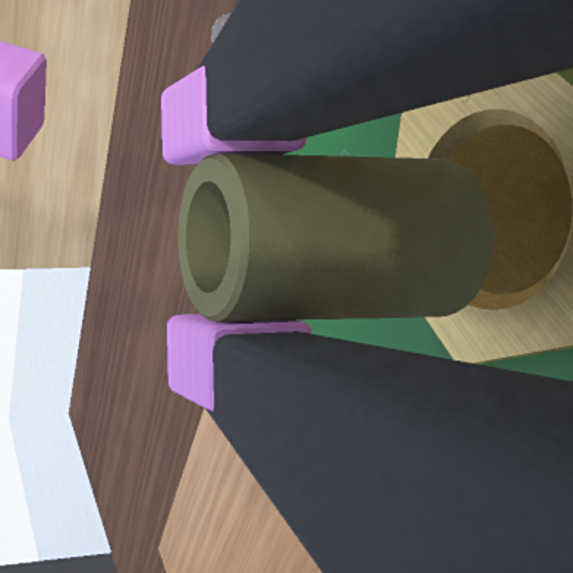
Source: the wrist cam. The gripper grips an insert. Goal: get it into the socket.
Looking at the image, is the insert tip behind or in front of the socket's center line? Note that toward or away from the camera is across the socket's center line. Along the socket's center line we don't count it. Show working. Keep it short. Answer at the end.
Tip at [433, 237], socket at [484, 210]
Gap along the axis ≈ 4.3 mm
Pushed straight in, it lands at [463, 237]
Its miss has a component of 21.2 px away from the viewer
Scale that way ≈ 6.41 px/mm
Offset = 21.2 / 6.41 = 3.3 mm
Answer: Behind

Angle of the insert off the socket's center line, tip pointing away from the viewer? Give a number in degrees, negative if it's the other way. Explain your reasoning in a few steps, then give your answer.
Tip at [433, 237]
20 mm back along its center line: [279, 237]
If it were straight, that would be at [281, 241]
The difference has a component of 2.3 px away from the viewer
At about 4.5 px/mm, that's 2.3 / 4.5 = 0.5 mm
Its tail end leans asin(0.5 / 20) = 1° that way, so its tip points toward the viewer
Answer: -1

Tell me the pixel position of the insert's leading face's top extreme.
[433, 159]

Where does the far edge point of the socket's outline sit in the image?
[425, 212]

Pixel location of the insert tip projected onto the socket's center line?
[453, 210]
